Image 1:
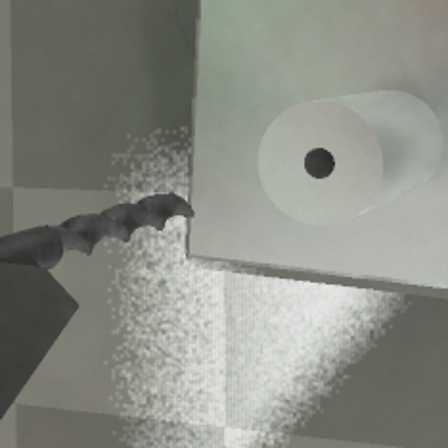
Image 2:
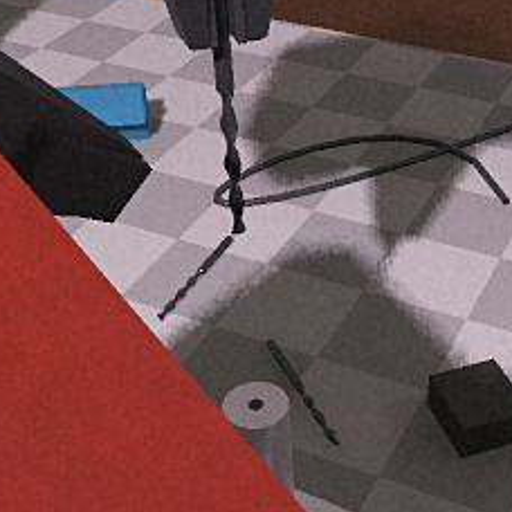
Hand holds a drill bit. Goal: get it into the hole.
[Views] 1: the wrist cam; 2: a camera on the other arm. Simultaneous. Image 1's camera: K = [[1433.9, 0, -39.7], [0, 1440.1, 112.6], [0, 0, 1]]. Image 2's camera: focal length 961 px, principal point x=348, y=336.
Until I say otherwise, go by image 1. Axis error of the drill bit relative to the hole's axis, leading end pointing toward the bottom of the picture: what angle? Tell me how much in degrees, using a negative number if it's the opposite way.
0
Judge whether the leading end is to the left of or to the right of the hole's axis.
left
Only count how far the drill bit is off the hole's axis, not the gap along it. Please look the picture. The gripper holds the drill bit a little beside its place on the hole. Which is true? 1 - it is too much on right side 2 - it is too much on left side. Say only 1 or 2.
2
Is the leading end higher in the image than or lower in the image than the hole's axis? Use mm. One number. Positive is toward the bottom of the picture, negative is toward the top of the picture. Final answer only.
0.2
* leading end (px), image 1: x=180, y=205
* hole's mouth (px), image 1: x=319, y=163
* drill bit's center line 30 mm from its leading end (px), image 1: x=48, y=246
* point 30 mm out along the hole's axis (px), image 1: x=249, y=184
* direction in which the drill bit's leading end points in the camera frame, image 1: [0.47, -0.05, 0.88]
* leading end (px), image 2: x=238, y=232
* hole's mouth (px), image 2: x=255, y=404
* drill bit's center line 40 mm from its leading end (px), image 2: x=221, y=42
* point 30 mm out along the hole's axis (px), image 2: x=246, y=306
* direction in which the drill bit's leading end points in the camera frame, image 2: [0.00, 0.75, 0.66]
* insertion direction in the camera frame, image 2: [0.00, 0.75, 0.66]
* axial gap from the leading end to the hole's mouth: 49.9 mm
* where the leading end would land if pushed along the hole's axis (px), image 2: x=254, y=407
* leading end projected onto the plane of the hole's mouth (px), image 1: x=313, y=164
